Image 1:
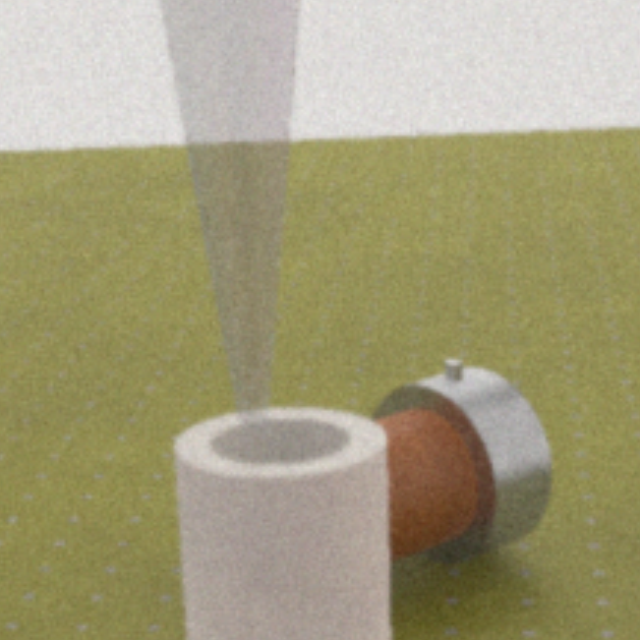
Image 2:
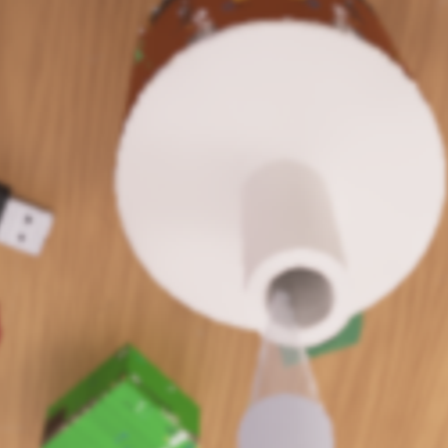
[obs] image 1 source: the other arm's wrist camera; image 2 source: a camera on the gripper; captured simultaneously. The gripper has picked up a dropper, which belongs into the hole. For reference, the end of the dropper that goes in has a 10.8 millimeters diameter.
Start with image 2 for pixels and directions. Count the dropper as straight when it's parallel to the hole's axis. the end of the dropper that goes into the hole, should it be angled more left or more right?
left
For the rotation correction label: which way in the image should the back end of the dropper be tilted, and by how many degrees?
Right, 2.1°
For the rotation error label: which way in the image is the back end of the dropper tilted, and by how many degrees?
Left, 2.1°
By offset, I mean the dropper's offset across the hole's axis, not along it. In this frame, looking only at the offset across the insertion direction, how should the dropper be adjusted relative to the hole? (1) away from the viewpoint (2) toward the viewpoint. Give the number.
1
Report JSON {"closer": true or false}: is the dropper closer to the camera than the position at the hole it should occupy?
{"closer": true}
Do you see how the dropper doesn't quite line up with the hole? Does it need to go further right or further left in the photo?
It needs to go further right.
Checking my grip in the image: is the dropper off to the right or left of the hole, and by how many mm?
Left, 3.0 mm
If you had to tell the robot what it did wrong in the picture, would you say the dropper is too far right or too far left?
I'd say it's too far left.
